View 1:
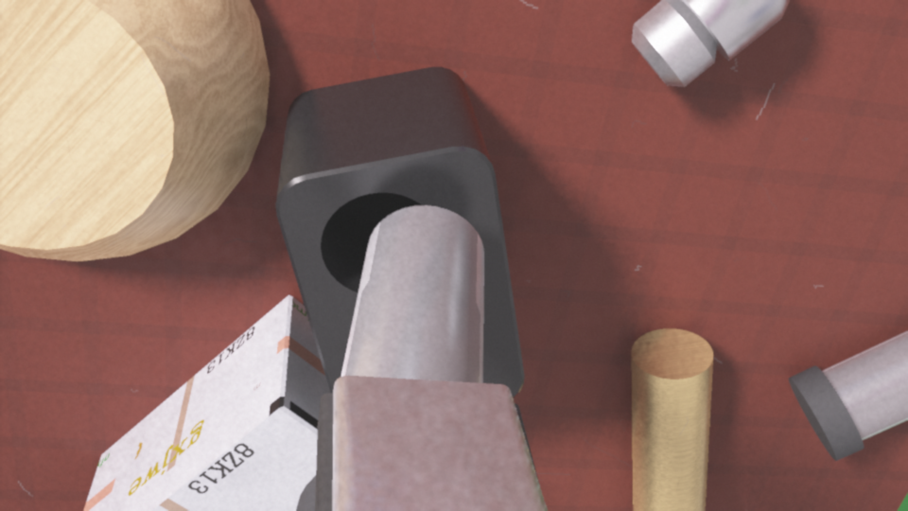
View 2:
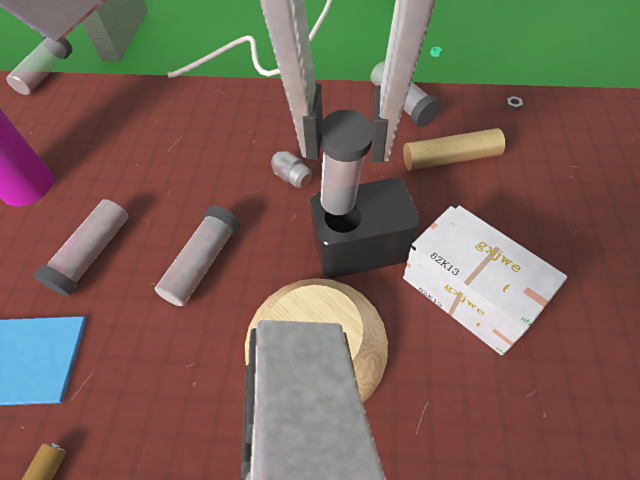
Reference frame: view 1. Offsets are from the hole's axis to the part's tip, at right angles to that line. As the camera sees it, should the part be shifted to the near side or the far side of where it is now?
the far side

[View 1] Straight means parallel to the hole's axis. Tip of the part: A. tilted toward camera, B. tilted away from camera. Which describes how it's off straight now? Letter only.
A

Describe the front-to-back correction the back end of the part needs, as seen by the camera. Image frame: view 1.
Leaning toward the camera

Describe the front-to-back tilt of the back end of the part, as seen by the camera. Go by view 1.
Leaning away from the camera

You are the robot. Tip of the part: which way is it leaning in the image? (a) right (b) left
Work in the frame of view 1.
a

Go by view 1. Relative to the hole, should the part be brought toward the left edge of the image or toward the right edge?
It should be brought toward the left edge.
